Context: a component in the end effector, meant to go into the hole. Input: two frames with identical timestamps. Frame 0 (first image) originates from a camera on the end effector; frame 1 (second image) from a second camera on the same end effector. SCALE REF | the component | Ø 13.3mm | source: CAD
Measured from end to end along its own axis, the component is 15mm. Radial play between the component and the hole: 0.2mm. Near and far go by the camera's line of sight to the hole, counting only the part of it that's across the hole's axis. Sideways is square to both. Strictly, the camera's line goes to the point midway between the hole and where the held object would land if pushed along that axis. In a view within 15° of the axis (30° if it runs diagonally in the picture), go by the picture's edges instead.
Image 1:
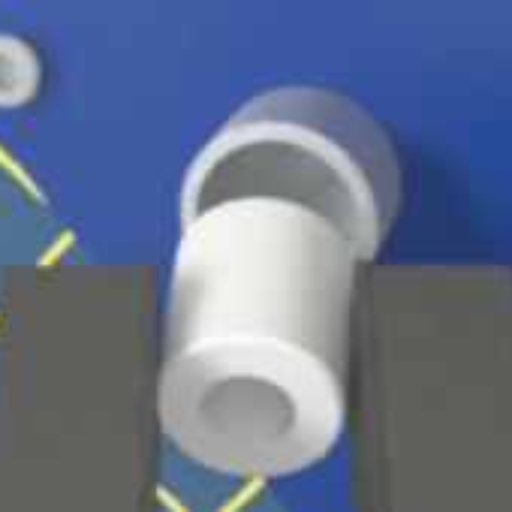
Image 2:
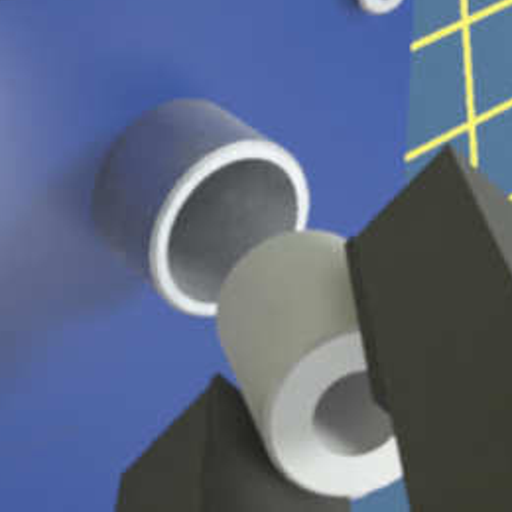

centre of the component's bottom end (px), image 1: [265, 268]
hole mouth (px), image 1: [276, 221]
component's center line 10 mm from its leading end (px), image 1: [254, 361]
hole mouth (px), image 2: [234, 231]
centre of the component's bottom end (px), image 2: [297, 307]
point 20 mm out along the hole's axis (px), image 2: [387, 349]
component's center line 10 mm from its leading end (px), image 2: [336, 375]
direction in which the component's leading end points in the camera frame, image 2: [-0.24, -0.25, 0.94]
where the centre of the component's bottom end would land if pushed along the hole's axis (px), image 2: [225, 249]
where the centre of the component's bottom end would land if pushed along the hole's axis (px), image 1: [297, 221]

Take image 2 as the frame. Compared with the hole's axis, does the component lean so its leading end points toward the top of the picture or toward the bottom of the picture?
up

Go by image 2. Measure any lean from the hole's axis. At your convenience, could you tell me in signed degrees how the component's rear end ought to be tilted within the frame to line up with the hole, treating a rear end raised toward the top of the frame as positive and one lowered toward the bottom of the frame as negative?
+11°

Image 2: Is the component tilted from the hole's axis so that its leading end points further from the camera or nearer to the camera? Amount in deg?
further, 17°

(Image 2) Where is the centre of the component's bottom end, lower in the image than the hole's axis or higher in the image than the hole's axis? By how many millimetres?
lower, 2 mm

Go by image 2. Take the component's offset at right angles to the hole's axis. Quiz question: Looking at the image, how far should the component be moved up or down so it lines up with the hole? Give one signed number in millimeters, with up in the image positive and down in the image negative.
+2 mm

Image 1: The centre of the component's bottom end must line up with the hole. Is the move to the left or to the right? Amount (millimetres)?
left, 2 mm

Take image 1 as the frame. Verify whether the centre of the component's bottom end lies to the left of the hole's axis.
no
